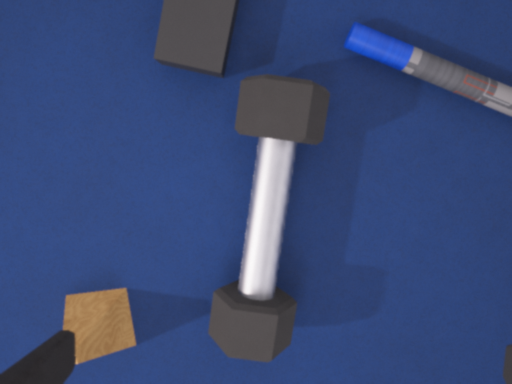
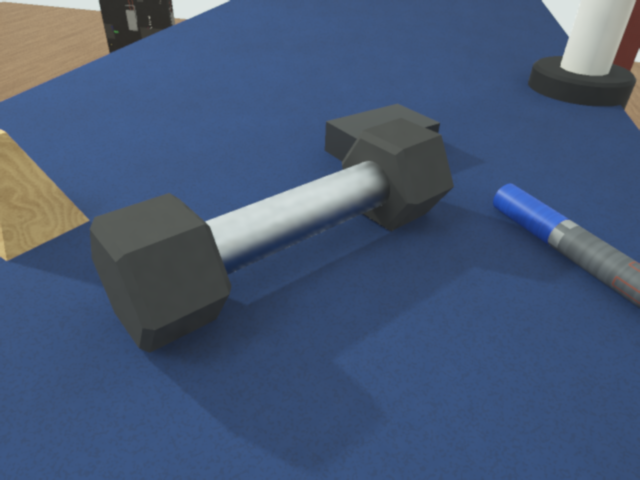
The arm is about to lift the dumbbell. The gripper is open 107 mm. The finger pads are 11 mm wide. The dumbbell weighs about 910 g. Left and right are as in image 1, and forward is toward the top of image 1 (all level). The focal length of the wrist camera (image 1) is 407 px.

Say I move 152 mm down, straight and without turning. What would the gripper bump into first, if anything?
Nothing
